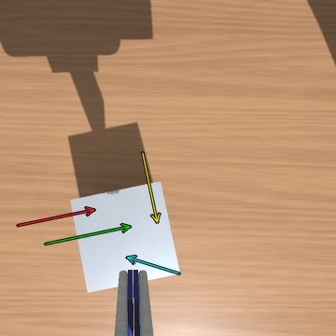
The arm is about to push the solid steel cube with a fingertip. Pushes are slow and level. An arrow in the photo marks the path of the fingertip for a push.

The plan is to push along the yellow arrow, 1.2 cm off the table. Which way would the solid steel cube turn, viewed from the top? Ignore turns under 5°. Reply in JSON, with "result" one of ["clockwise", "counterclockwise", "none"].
{"result": "clockwise"}

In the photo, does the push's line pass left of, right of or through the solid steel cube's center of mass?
Right of it

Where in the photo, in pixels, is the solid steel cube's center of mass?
[125, 230]

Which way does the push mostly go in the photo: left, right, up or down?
down

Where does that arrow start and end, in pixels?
From [142, 152] to [157, 221]
